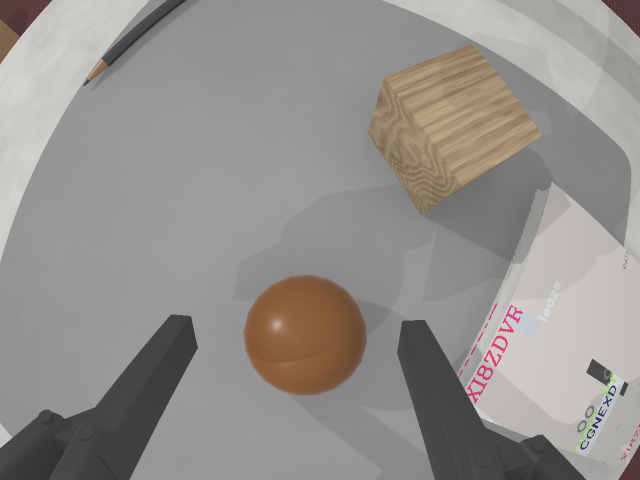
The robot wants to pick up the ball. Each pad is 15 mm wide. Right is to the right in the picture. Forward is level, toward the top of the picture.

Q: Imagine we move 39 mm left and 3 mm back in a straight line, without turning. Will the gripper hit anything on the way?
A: Yes
